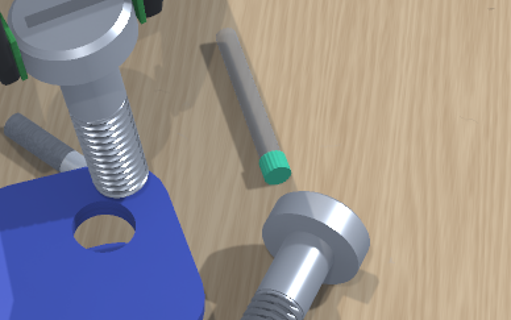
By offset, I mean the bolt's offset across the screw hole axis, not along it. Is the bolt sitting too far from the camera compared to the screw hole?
Yes
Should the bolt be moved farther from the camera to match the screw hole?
No
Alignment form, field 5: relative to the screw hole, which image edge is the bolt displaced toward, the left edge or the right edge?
Right edge
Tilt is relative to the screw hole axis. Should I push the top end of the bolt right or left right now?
Right
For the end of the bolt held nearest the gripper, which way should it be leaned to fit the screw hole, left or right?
right
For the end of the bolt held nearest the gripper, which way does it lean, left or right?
left
